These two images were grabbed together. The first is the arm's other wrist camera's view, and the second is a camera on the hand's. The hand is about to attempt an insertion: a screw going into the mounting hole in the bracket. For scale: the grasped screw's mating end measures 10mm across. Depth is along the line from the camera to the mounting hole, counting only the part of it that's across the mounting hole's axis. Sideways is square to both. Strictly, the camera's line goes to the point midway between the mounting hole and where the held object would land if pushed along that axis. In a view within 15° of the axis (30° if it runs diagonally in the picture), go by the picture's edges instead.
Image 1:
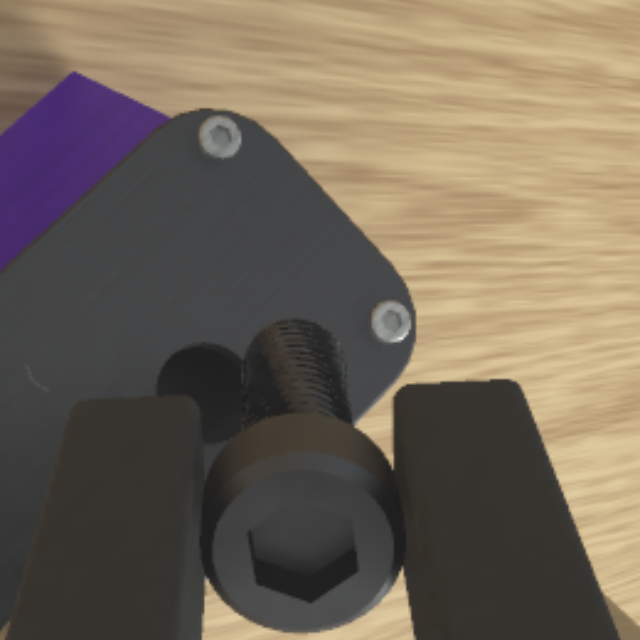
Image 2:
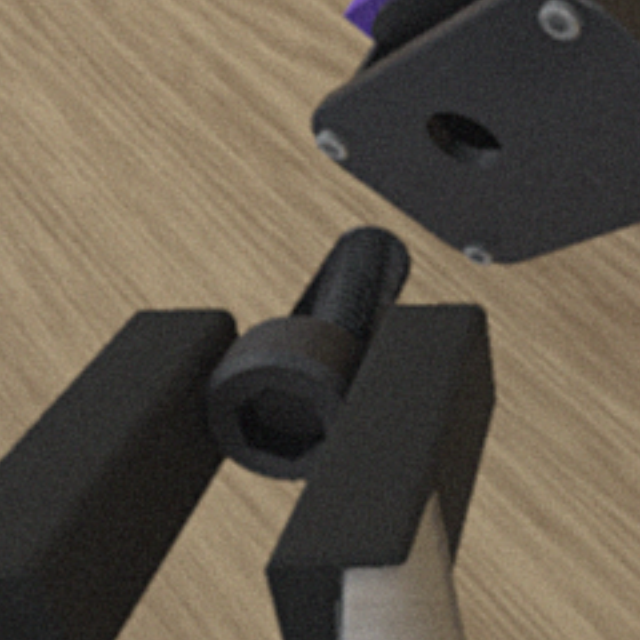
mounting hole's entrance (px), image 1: [206, 393]
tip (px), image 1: [294, 364]
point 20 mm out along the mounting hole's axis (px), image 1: [255, 364]
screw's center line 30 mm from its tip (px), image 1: [301, 507]
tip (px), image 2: [373, 258]
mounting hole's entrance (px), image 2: [464, 140]
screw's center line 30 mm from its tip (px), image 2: [303, 384]
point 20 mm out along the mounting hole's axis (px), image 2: [403, 255]
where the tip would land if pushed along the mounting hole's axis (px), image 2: [441, 134]
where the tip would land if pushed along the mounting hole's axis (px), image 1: [236, 395]
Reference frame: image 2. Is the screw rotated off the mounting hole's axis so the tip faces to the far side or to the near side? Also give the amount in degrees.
far side, 35°
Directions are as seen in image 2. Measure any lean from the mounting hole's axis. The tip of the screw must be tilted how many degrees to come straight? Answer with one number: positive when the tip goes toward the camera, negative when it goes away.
+35°
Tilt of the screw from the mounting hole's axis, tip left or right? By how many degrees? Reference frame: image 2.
0°
